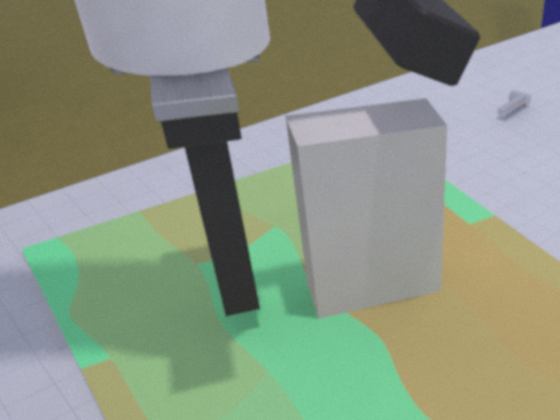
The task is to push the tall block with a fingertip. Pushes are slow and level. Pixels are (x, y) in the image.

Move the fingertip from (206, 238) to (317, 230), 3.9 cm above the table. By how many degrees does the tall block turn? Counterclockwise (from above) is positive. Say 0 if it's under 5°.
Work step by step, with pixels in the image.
In the image, it goes mostly right.
The center of mass is at (370, 211). Projected to the push's height, it's at (371, 226).
The push's line passes through the center of mass.
Pushing right, through the center of mass, slides it with almost no turn.
Answer: 0
